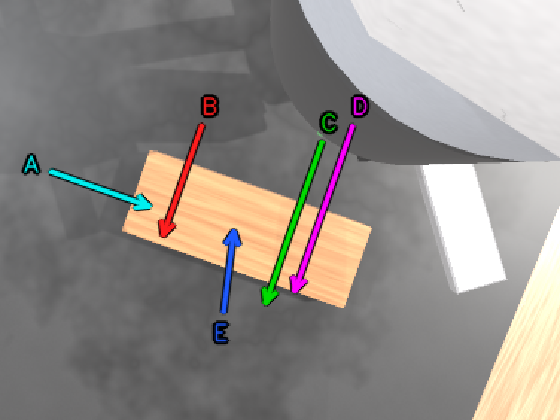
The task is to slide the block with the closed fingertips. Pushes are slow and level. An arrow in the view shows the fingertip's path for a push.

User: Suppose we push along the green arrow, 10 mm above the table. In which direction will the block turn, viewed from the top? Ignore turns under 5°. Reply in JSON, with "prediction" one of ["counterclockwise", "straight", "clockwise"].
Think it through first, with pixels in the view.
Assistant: The push goes from (322, 142) to (265, 302).
In the view, it goes mostly down.
The center of mass is at (247, 227).
The push's line passes right of the center of mass.
Pushing down, right of the center of mass, turns it clockwise.
Answer: {"prediction": "clockwise"}
